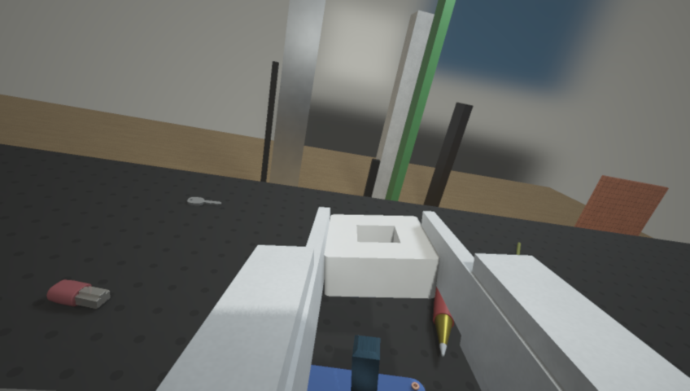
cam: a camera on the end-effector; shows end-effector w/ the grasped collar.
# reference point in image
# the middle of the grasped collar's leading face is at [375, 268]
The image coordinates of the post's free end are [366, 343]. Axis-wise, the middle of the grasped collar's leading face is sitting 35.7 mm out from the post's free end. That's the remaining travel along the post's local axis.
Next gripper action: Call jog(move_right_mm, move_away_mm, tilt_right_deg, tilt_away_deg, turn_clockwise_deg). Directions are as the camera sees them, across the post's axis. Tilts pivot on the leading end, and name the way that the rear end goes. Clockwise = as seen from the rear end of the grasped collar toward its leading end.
jog(-1.6, -5.1, 1, -3, 6)
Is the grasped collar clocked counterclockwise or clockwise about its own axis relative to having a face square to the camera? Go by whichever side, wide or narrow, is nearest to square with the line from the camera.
counterclockwise
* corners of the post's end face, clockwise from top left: [358, 335], [376, 337], [375, 351], [357, 349]
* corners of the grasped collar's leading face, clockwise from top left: [330, 245], [413, 247], [436, 299], [324, 296]
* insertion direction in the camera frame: [-0.02, 0.94, 0.35]
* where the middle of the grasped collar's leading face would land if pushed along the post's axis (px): [371, 334]
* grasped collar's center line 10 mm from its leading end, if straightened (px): [376, 246]
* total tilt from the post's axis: 2.8 degrees
